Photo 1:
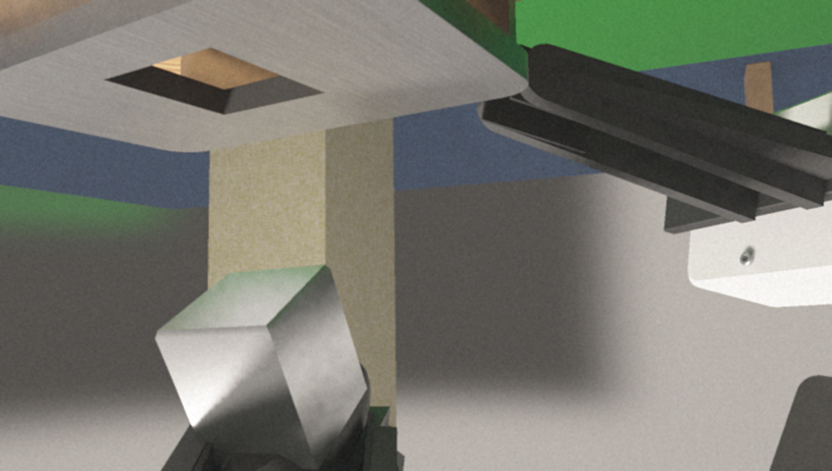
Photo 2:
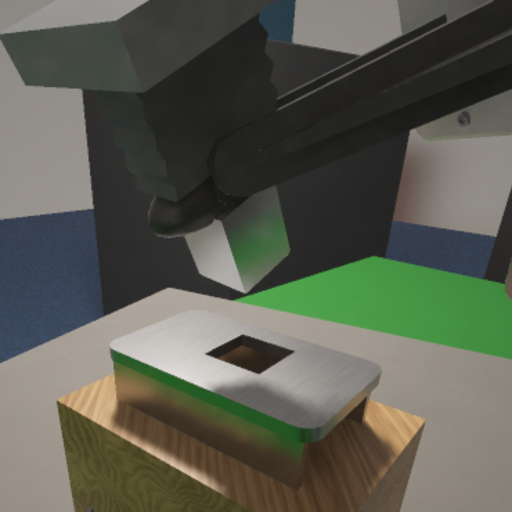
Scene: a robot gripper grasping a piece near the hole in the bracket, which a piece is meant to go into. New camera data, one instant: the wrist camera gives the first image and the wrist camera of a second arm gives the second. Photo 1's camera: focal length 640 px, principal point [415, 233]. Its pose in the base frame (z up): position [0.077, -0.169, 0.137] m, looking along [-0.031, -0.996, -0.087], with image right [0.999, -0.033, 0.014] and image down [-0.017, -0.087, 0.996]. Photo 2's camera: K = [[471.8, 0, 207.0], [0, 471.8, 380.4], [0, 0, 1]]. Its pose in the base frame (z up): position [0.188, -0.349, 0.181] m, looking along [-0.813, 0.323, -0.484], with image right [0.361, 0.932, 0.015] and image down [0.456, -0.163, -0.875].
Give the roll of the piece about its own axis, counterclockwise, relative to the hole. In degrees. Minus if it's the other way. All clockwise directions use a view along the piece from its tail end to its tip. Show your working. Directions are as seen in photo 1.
Across its tip, its midline runs from [196, 299] to [297, 292]
Matched to the hole, that would run from [203, 294] to [291, 297]
So it's rolled about 10° clockwise
Answer: -10
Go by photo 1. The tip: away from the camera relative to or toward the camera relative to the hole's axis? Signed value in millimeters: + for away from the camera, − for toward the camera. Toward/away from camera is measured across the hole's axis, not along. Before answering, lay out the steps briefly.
Photo 1: tip at [245, 295], hole at [218, 86]
Photo 2: tip at [244, 264], hole at [250, 352]
Let g be the gap along the axis, d the offset away from photo 1's camera, and s the offset to the right in photo 1
s ≈ 4.8 mm
In photo 1 it looks 35.1 mm out along the axis: 0.95 g + 0.3 d - 0.01 s = 35.1
In photo 2 it looks -3.8 mm across the axis (right is positive): -0.99 d + 0.16 s = -3.8
Solving: g = 35.5 mm, d = 4.6 mm
Answer: 4.6
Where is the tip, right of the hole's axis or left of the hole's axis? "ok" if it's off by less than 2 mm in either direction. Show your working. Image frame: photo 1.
Tip at [245, 295], hole at [218, 86]
Gap along the axis ≈ 35.4 mm
Pushed straight in, it lands at [247, 96]
Its miss has a component of 28.5 px right
Scale that way ≈ 5.99 px/mm
Offset = 28.5 / 5.99 = 4.8 mm
Answer: right
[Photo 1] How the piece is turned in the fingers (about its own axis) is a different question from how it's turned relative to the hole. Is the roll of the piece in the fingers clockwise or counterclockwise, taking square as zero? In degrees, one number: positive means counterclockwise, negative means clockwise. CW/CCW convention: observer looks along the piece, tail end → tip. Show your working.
Across its tip, its midline runs from [196, 299] to [297, 292]
Square in the fingers, that would run from [187, 308] to [304, 282]
So it's rolled about 19° counterclockwise
Answer: 19
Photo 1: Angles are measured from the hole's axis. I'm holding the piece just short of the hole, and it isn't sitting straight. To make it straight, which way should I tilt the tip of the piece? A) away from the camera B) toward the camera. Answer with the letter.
A
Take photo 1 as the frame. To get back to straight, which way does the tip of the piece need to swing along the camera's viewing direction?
Away from the camera
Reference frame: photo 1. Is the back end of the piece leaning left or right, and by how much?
Right, 19°
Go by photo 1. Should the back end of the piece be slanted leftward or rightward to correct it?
It should be slanted leftward.
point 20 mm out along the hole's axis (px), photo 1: [217, 203]
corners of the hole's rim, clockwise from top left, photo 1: [102, 79], [210, 47], [325, 92], [224, 115]
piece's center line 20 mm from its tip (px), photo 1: [279, 391]
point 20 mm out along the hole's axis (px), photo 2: [253, 303]
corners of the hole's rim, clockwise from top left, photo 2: [203, 354], [242, 334], [295, 351], [259, 374]
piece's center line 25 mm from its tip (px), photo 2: [223, 199]
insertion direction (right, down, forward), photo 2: [-0.01, 0.87, 0.48]
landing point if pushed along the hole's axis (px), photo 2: [239, 358]
